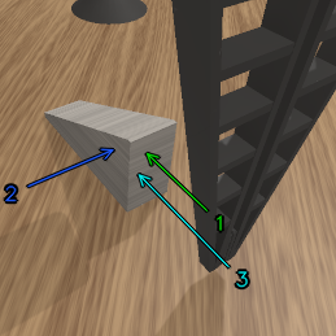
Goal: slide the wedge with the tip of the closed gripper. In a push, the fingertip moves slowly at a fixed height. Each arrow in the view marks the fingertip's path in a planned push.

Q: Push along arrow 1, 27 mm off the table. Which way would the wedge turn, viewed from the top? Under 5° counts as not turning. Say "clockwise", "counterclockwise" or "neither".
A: neither
